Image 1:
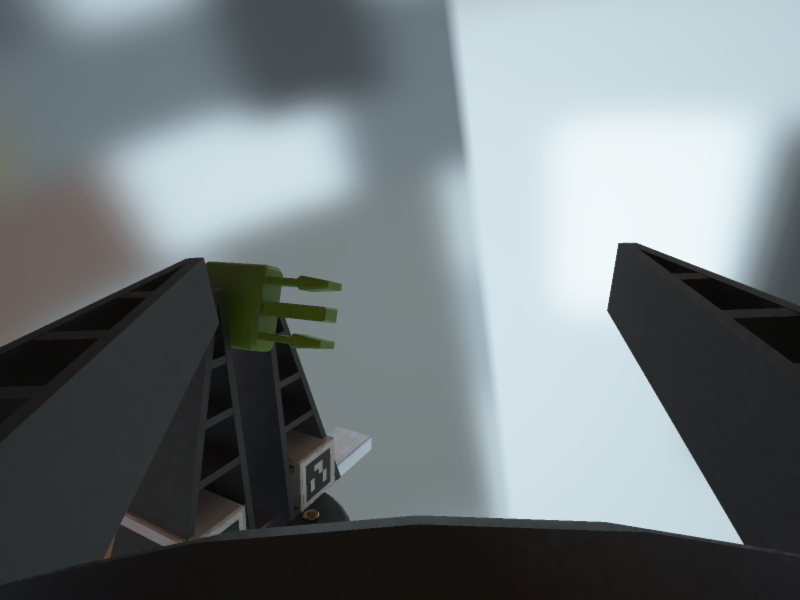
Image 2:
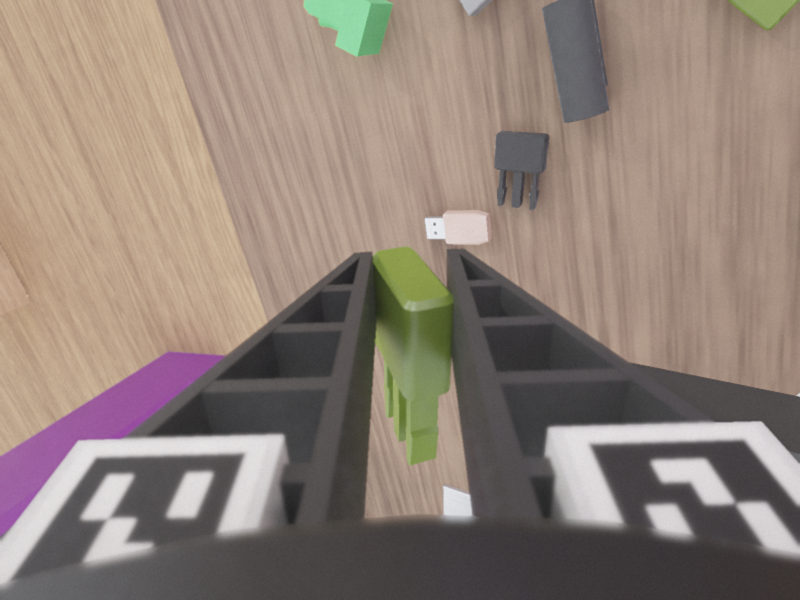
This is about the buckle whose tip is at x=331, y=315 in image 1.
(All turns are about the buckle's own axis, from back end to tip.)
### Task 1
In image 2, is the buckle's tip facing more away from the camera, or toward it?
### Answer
Away
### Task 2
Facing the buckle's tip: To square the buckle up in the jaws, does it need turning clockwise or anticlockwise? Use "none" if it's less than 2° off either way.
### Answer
Anticlockwise
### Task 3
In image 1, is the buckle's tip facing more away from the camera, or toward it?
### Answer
Toward
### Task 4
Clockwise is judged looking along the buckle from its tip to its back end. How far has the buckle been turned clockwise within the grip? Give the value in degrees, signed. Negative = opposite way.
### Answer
19.1
